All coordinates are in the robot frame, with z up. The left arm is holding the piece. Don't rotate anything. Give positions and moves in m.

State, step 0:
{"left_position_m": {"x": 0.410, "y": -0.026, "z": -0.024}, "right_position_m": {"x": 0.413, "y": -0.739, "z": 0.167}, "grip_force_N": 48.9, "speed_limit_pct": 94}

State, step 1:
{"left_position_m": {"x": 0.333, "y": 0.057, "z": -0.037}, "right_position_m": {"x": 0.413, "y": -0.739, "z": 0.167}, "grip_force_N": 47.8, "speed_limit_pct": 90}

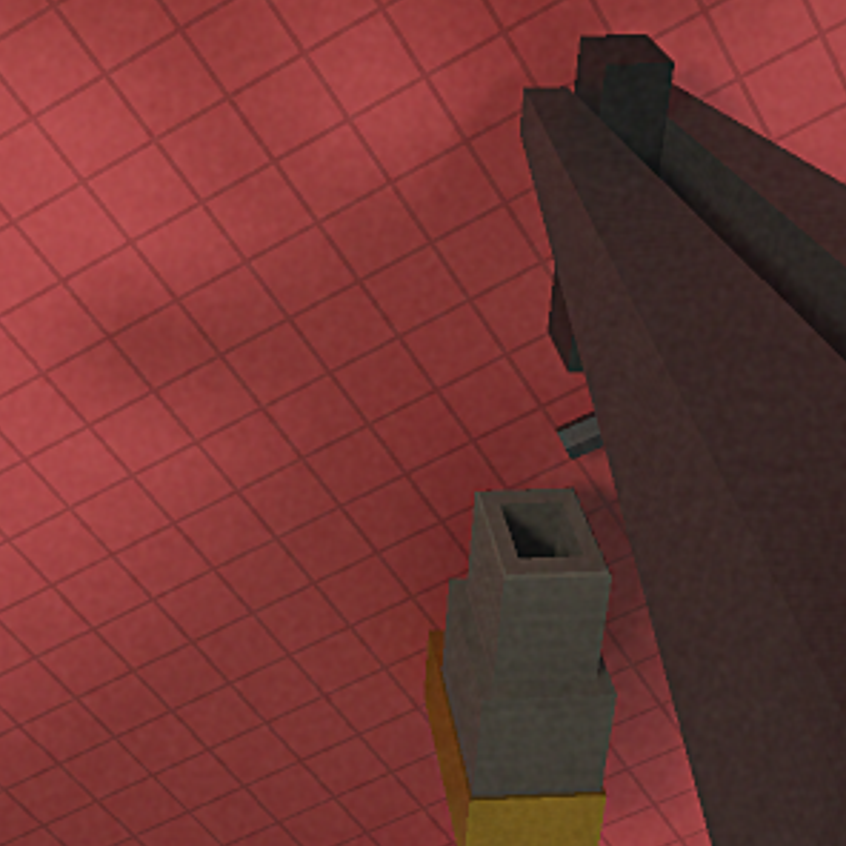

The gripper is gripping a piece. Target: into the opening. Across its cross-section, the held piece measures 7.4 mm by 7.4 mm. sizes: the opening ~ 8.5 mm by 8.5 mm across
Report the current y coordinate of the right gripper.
-0.739 m
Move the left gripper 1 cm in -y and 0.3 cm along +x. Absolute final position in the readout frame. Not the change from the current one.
{"x": 0.336, "y": 0.047, "z": -0.037}
